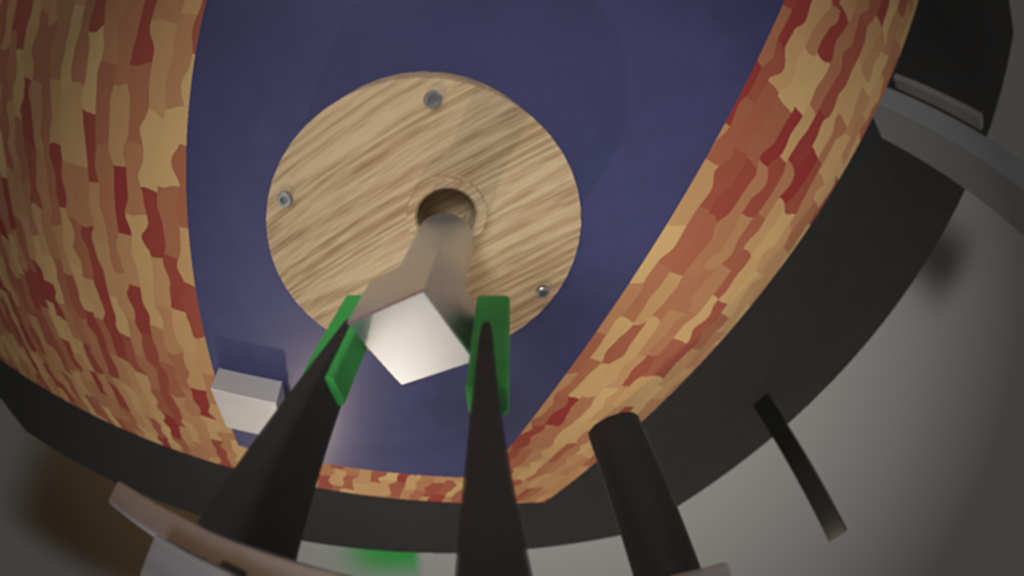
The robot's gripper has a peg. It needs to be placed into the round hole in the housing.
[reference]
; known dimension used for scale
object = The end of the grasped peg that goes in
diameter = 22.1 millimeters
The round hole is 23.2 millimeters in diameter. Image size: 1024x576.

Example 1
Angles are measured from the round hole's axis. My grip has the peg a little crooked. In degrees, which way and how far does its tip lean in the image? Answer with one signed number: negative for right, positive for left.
-10.4°

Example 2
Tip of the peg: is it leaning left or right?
Right.

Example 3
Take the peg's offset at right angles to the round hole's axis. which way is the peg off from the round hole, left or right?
left

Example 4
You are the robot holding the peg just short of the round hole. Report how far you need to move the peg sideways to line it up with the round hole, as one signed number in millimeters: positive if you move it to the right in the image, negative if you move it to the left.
+1 mm

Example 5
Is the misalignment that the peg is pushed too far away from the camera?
Yes

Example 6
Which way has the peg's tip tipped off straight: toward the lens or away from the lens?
Away from the lens, by 4.2°.

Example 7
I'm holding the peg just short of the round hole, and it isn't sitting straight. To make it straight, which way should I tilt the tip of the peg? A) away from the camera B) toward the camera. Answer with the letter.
B

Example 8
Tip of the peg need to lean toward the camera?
Yes
